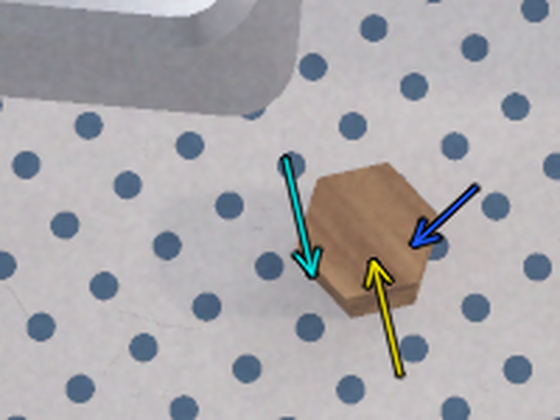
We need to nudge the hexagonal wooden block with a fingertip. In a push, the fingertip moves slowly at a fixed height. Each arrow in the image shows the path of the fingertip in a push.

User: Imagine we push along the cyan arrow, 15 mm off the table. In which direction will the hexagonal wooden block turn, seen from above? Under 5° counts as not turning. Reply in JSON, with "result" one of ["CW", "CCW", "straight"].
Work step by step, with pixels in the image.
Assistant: The push goes from [285, 158] to [312, 274].
In the image, it goes mostly down.
The center of mass is at [368, 244].
The push's line passes left of the center of mass.
Pushing down, left of the center of mass, turns it counterclockwise.
Answer: {"result": "CCW"}
